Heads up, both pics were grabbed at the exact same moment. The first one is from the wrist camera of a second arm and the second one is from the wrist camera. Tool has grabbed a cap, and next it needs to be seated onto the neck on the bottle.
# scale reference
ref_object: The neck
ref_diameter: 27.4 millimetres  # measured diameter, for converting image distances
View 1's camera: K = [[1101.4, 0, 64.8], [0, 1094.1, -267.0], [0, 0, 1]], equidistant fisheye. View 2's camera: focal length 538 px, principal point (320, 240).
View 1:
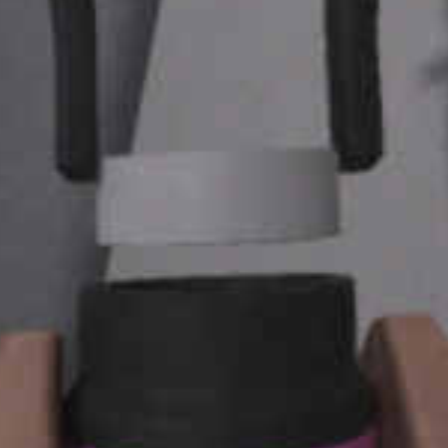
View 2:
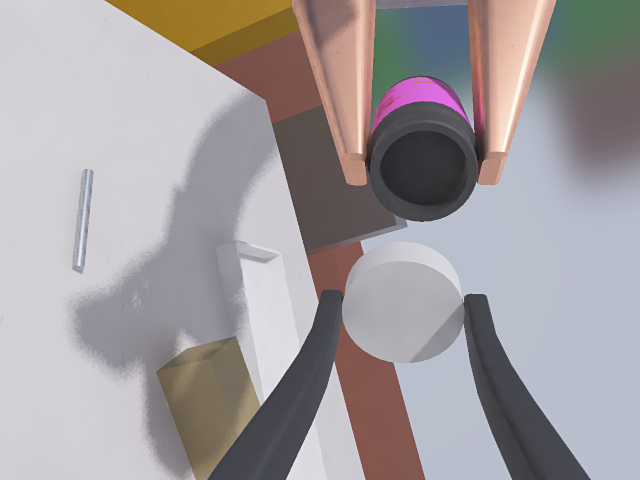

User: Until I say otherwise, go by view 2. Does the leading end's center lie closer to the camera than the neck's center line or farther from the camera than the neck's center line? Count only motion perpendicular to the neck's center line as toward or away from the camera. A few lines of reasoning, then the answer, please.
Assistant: View 2: leading end at (402, 292), neck at (423, 173)
View 1: leading end at (219, 241), neck at (217, 282)
Let g be the gap along the axis, d the offset away from view 2's camera, and s the offset to the right in view 2
s ≈ -6.1 mm
In view 2 it looks 32.0 mm out along the axis: 0.32 g + 0.94 d + 0.06 s = 32.0
In view 1 it looks 5.5 mm out along the axis: 1.0 g + 0.06 d - 0.01 s = 5.5
Solving: g = 3.4 mm, d = 33.3 mm
Answer: Farther

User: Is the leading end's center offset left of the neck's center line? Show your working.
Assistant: Leading end at (402, 292), neck at (423, 173)
Gap along the axis ≈ 3.3 mm
Pushed straight on, it lands at (402, 286)
Its miss has a component of 22.9 px left
Scale that way ≈ 3.76 px/mm
Offset = 22.9 / 3.76 = 6.1 mm
Answer: Yes
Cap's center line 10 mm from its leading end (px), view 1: (217, 167)
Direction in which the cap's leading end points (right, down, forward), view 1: [0.00, 0.90, -0.43]
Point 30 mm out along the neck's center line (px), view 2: (427, 220)
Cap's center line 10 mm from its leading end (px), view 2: (402, 311)
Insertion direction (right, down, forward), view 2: [0.14, -0.43, 0.89]
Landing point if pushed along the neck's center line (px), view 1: (219, 266)
